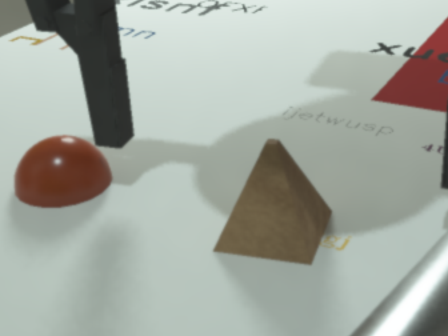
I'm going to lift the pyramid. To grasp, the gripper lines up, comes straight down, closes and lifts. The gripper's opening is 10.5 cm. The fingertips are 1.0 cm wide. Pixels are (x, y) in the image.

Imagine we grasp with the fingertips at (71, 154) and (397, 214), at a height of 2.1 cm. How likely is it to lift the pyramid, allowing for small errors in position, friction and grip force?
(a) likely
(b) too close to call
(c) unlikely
b
